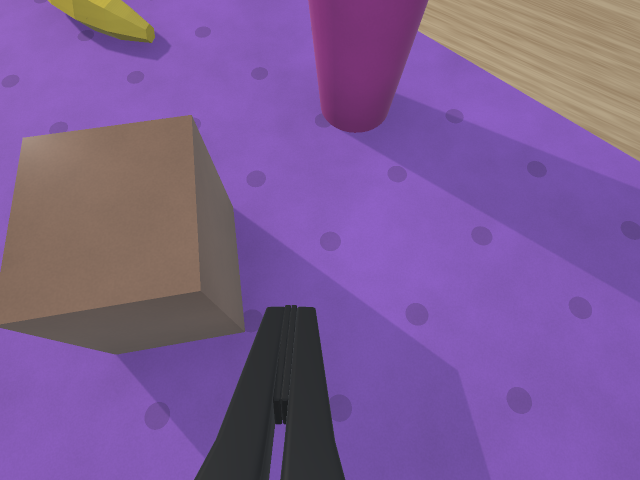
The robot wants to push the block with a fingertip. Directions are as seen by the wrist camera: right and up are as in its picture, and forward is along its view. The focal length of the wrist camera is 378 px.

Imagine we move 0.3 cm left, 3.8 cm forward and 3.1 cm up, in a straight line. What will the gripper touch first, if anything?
Nothing

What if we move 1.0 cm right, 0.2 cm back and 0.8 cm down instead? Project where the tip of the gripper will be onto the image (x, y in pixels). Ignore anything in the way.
(319, 339)

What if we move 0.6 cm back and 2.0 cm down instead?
(290, 382)

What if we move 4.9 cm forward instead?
(298, 294)

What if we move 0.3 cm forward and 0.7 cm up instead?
(292, 294)
